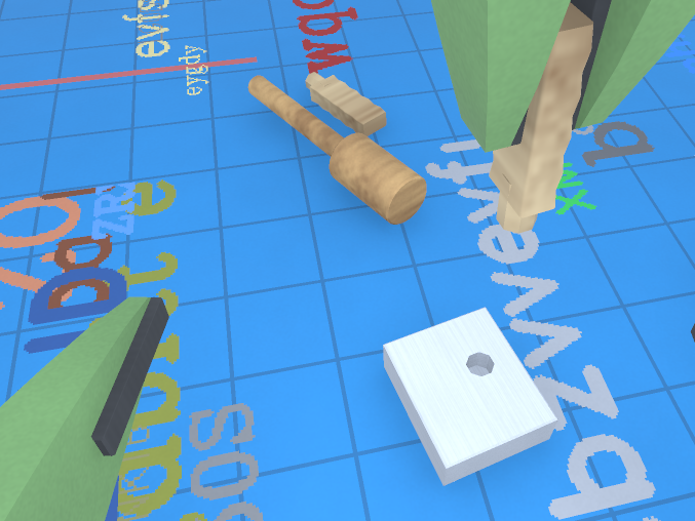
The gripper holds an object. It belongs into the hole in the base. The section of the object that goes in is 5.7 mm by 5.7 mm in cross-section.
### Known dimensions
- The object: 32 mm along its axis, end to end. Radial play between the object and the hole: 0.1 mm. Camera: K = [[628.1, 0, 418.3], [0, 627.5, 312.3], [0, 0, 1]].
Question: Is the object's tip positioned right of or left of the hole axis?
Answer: right
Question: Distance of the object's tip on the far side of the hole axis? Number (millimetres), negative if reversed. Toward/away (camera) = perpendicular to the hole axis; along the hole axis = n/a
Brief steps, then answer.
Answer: Bottom at (516, 220), hole at (480, 364)
Gap along the axis ≈ 51.1 mm
Pushed straight in, it lands at (481, 385)
Its miss has a component of 20.8 px toward the camera
Scale that way ≈ 3.9 px/mm
Offset = 20.8 / 3.9 = 5.3 mm
Final answer: -5.3
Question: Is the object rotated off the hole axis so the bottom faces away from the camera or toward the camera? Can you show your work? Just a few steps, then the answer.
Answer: If it were straight, the object would be seen about 45° from end-on
It's seen about 47° from end-on
Its top leans 47 - 45 = 2° away from the camera, so its bottom points toward the camera
Final answer: toward
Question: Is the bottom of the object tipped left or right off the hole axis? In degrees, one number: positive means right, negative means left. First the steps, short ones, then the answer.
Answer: Bottom at (516, 220)
20 mm back along its center line: (535, 104)
If it were straight, that would be at (540, 108)
The difference has a component of 4.9 px left
At about 7.96 px/mm, that's 4.9 / 7.96 = 0.6 mm
Its top leans asin(0.6 / 20) = 2° that way, so its bottom points right
Final answer: 2
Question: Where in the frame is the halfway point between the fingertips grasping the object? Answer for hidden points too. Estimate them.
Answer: (530, 127)
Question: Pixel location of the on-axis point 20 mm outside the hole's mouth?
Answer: (490, 311)
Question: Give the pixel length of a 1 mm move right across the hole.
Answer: 4.5
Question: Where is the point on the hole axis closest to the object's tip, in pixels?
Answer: (513, 195)
